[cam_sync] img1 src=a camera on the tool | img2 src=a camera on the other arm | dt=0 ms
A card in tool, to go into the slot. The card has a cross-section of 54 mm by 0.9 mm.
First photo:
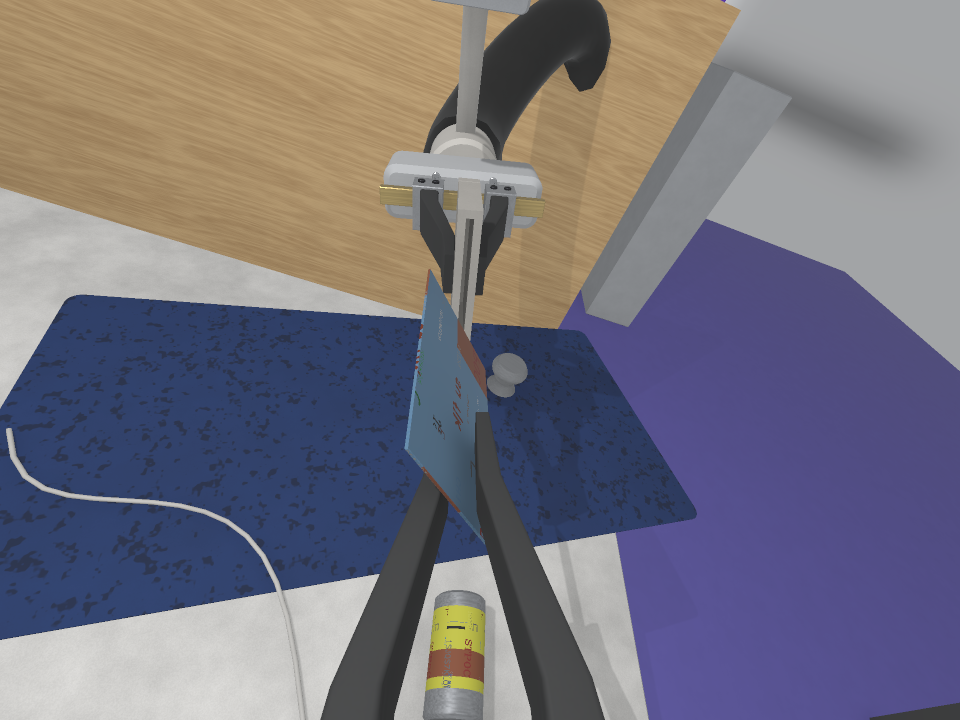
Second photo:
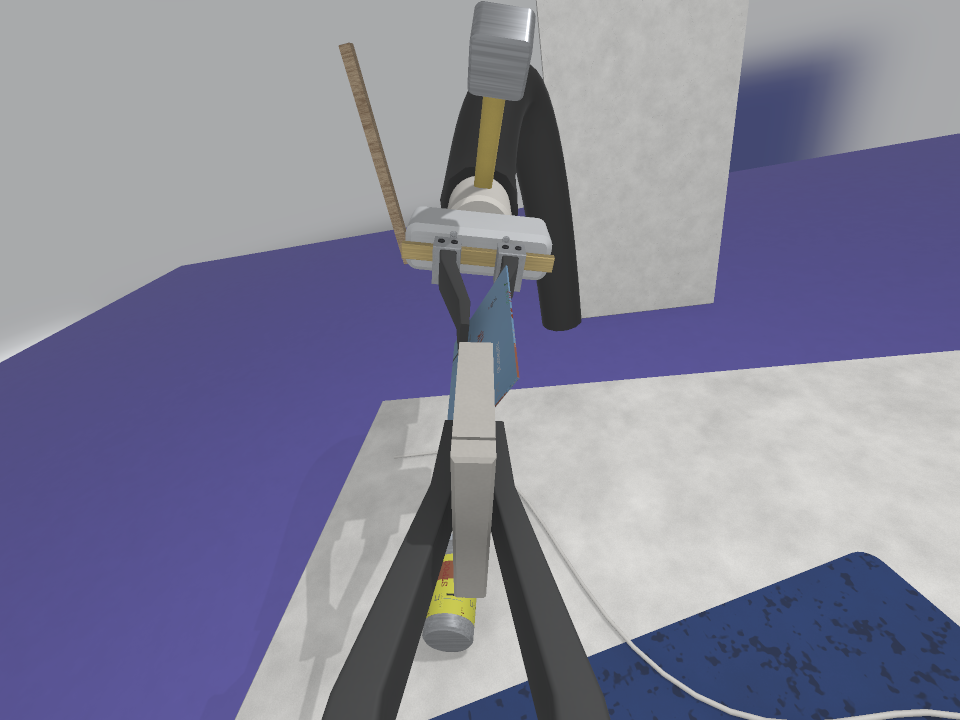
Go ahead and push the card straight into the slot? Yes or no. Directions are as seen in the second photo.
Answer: No. Turn the card 29 degrees clockwise, as seen from its back end. Shift the card 1.2 mm to the left and 12.6 mm toward the viewer. Then slide it straight in.
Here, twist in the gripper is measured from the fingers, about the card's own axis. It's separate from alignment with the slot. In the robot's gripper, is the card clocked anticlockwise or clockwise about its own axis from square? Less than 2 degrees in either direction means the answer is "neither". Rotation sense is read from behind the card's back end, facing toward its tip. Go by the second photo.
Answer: anticlockwise
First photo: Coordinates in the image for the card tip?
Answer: (459, 323)
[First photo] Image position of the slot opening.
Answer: (464, 286)
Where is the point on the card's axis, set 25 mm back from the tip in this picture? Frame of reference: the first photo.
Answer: (459, 361)
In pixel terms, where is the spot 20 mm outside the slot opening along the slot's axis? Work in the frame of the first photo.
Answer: (464, 311)
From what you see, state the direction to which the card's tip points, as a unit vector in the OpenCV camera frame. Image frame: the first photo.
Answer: [-0.04, -0.62, 0.78]
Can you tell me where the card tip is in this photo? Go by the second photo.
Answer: (477, 427)
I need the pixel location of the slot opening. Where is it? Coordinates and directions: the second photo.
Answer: (474, 420)
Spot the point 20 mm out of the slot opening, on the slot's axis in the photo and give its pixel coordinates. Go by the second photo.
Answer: (475, 381)
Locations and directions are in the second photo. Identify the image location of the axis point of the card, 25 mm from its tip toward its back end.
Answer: (478, 382)
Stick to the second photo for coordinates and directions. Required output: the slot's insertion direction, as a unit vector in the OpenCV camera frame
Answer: [-0.01, 0.61, -0.79]
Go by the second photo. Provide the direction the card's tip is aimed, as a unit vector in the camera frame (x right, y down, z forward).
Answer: [-0.01, 0.61, -0.79]
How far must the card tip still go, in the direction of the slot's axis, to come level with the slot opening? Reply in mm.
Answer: 9.1 mm
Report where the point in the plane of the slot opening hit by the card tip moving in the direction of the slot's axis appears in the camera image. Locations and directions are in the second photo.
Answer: (477, 446)
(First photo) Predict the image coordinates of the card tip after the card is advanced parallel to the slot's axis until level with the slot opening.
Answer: (459, 311)
